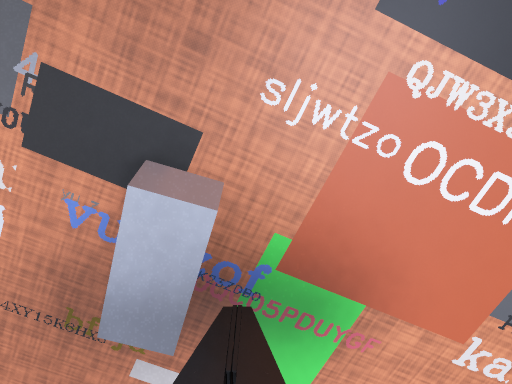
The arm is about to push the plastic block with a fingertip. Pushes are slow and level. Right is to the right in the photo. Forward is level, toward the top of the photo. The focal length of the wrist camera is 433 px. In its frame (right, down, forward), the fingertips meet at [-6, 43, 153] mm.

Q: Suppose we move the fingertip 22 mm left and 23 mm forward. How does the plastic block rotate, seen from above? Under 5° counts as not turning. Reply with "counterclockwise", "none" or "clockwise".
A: none

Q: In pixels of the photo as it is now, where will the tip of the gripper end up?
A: [170, 258]
